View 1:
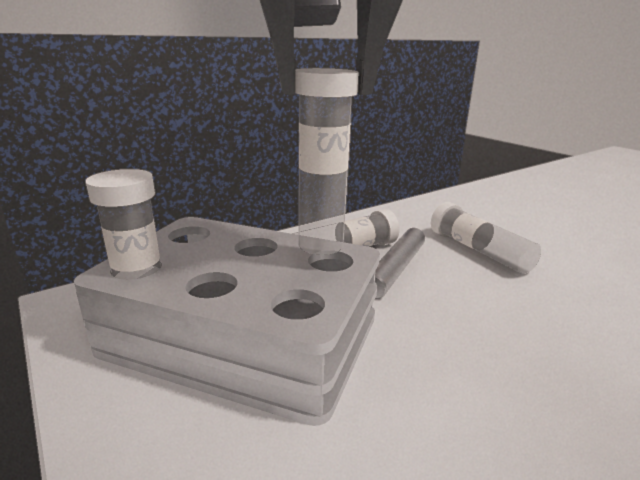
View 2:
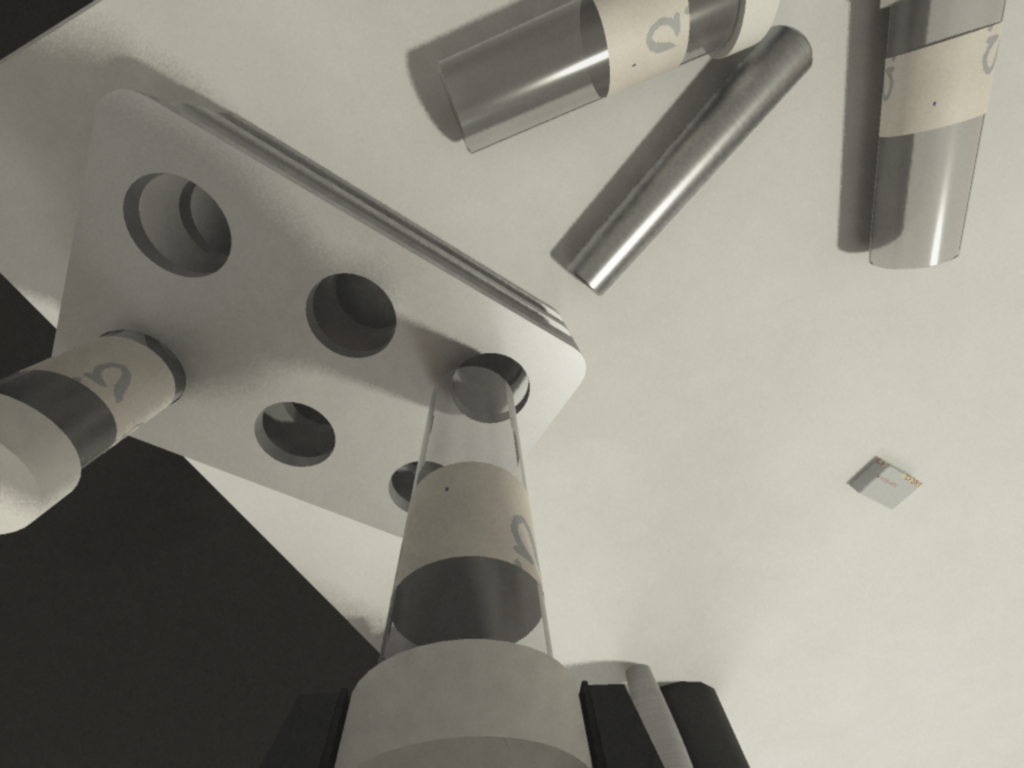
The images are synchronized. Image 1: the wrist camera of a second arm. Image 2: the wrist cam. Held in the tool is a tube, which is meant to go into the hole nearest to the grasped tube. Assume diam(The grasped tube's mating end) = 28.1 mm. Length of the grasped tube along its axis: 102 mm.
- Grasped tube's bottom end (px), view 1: (320, 245)
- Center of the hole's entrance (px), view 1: (330, 260)
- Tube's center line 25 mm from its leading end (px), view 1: (322, 208)
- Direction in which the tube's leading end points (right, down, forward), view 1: [-0.03, 0.90, 0.44]
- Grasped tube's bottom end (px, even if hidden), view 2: (472, 402)
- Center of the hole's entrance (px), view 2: (490, 389)
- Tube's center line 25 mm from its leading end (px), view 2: (471, 445)
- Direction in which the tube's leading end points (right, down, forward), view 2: [-0.07, -0.46, 0.88]
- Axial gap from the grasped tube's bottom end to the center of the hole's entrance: 10.6 mm
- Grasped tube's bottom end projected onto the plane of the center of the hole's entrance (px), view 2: (473, 388)
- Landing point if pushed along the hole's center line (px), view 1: (320, 260)
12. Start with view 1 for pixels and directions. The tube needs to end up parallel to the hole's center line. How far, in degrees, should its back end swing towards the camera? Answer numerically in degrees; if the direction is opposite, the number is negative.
-1.0
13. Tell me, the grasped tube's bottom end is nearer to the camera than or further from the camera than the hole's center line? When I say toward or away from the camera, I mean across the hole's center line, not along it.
Nearer
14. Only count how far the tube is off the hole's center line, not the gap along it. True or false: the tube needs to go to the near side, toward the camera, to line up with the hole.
False
